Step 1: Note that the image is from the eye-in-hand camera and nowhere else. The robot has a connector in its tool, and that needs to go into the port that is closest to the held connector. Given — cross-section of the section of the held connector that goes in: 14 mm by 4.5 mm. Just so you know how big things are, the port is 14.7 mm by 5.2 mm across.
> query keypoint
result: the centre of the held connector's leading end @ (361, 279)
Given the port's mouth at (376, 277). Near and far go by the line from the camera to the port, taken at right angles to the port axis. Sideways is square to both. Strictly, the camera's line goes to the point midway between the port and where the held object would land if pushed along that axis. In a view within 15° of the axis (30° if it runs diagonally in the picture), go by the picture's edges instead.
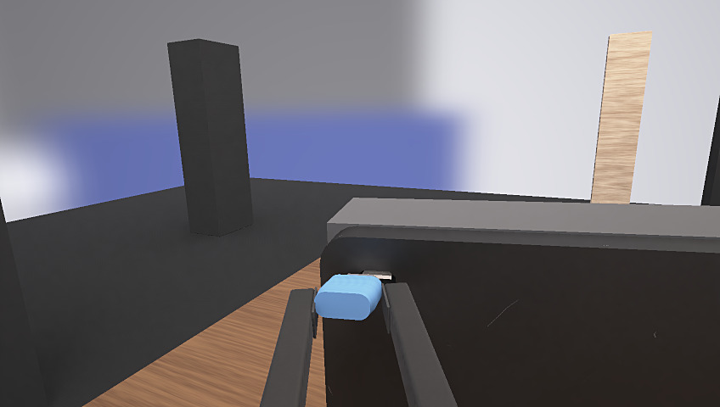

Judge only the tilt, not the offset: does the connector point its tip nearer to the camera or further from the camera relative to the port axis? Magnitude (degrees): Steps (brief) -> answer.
Tip at (361, 279)
20 mm back along its center line: (347, 297)
If it were straight, that would be at (348, 304)
The difference has a component of 5.5 px nearer to the camera
At about 2.72 px/mm, that's 5.5 / 2.72 = 2.0 mm
Its back end leans asin(2.0 / 20) = 6° that way, so its tip points further from the camera
Final answer: Further, 6°
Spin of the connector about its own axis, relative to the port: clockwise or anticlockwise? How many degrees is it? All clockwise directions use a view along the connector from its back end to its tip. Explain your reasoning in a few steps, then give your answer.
Across its tip, its midline runs from (343, 278) to (379, 280)
Matched to the port, that would run from (343, 278) to (379, 281)
So it's rolled about 1° anticlockwise
Final answer: Anticlockwise, 1°
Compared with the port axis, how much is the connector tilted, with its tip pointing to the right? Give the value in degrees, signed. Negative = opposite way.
4
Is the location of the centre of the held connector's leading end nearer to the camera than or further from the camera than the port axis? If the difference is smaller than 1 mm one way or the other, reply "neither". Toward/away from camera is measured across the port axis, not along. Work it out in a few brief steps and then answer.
Tip at (361, 279), port at (376, 277)
Gap along the axis ≈ 2.7 mm
Pushed straight in, it lands at (362, 276)
Its miss has a component of 5.4 px further from the camera
Scale that way ≈ 2.4 px/mm
Offset = 5.4 / 2.4 = 2.3 mm
Final answer: Further
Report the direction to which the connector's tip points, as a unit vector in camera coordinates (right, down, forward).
[0.22, -0.11, 0.97]
